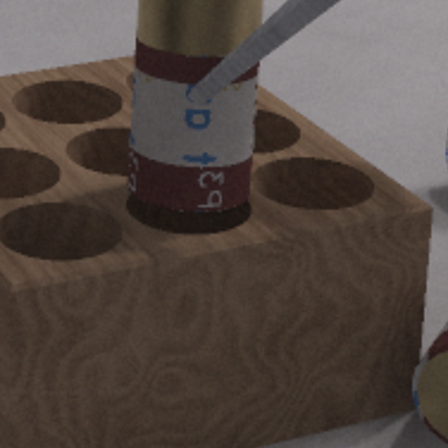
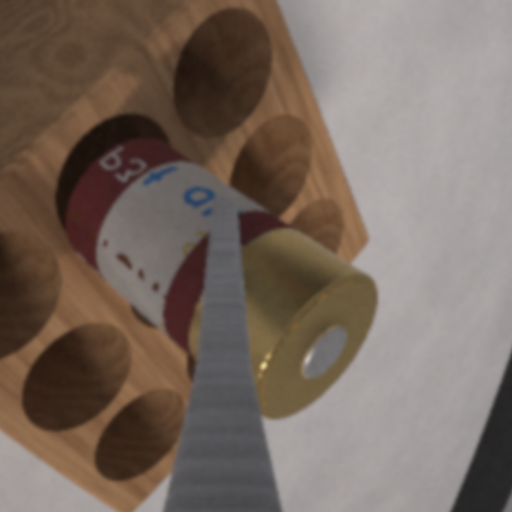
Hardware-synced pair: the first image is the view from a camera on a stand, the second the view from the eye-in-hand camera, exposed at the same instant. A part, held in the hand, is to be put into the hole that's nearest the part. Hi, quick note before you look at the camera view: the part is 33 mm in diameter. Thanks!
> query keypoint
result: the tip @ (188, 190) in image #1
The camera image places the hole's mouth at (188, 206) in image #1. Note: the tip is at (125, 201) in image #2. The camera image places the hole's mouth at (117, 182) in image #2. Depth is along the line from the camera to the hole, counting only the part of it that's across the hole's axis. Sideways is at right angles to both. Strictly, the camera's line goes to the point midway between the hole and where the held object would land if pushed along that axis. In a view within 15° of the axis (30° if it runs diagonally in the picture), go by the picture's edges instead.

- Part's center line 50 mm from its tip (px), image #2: (279, 319)
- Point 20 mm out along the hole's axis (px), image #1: (191, 138)
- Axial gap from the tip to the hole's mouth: 3 mm
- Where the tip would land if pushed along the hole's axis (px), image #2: (118, 197)
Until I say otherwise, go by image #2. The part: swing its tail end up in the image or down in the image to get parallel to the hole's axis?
Up
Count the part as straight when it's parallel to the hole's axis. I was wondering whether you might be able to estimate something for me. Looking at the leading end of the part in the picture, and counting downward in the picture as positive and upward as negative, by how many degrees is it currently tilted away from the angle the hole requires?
-5°
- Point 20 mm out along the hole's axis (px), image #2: (172, 216)
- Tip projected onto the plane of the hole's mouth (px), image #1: (188, 199)
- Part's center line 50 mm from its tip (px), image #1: (199, 12)
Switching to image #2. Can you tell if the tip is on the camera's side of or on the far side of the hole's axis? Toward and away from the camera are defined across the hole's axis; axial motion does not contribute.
Far side
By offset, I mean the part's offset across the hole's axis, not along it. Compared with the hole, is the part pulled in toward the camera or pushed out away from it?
Pushed out
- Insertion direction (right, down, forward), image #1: [0.00, 0.94, 0.33]
